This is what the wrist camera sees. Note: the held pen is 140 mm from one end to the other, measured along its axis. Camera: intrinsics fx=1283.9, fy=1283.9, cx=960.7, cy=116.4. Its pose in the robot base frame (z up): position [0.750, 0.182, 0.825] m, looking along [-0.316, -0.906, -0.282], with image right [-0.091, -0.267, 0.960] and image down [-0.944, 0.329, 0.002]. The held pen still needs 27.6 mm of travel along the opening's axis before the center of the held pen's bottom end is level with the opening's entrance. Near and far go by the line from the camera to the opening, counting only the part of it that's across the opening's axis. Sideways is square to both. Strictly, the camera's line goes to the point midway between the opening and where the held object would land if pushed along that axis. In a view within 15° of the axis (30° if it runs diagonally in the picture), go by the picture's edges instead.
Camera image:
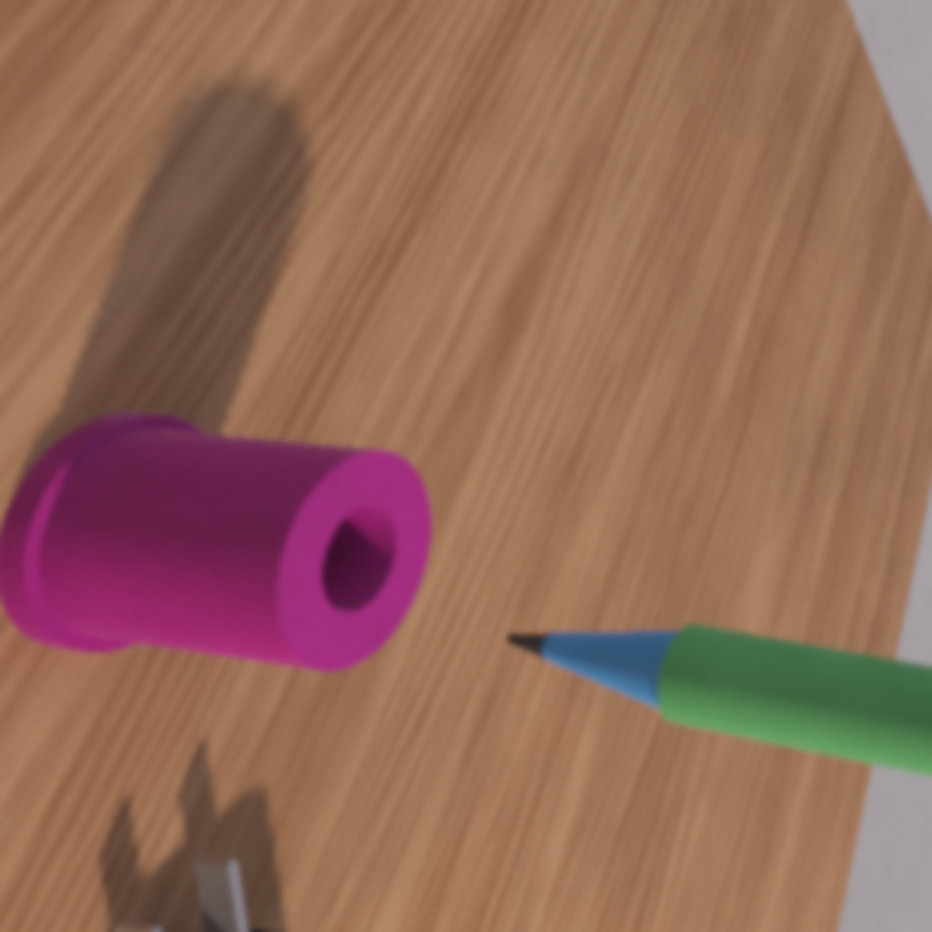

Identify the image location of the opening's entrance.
[360, 558]

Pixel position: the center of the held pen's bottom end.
[508, 638]

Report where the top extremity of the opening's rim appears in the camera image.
[375, 505]

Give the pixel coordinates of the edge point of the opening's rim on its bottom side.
[344, 612]

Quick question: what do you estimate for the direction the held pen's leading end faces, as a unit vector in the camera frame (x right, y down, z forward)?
[-0.95, -0.03, 0.33]

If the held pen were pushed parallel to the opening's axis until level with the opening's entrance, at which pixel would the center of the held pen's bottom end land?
[317, 612]

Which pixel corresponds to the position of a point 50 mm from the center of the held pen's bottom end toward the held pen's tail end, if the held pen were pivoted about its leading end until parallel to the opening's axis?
[910, 692]

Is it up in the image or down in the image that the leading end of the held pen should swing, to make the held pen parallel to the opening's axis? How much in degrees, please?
down, 2°

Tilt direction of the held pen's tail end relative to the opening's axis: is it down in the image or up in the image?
down

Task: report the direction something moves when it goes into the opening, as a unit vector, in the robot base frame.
[0.00, 0.00, -1.00]

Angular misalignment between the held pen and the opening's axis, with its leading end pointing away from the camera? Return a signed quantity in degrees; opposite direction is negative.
2

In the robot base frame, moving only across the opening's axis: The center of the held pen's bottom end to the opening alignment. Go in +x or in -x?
+x

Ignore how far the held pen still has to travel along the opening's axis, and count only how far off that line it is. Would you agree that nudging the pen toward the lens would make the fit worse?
Yes

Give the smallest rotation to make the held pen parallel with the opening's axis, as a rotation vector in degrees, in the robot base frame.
[3, 1, 0]

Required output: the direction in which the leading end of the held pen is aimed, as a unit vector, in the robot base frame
[0.01, -0.05, -1.00]
